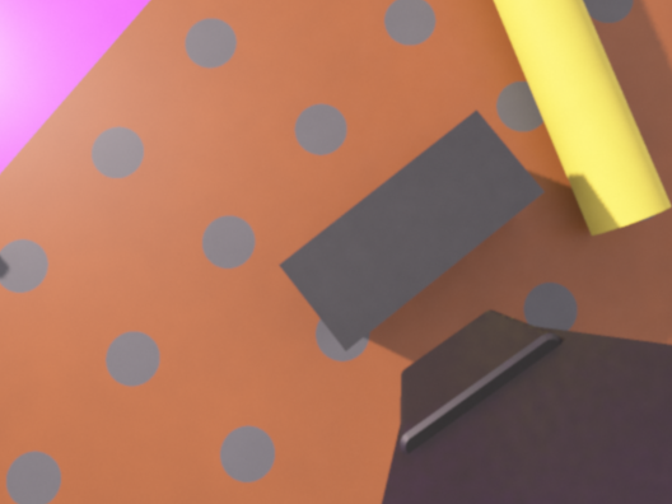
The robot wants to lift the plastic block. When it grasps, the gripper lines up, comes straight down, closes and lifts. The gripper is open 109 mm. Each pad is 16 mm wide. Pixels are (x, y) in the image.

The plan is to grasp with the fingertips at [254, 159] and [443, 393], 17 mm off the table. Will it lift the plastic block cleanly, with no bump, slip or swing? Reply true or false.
true
